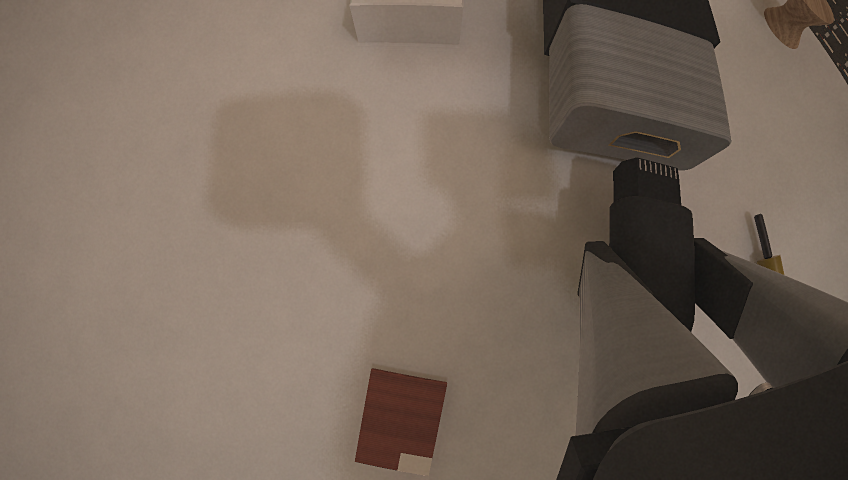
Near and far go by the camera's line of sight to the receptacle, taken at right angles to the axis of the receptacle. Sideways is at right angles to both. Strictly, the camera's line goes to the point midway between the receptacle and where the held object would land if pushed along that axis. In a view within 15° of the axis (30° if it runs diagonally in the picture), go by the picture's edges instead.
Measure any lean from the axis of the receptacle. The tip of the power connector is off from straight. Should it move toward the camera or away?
toward
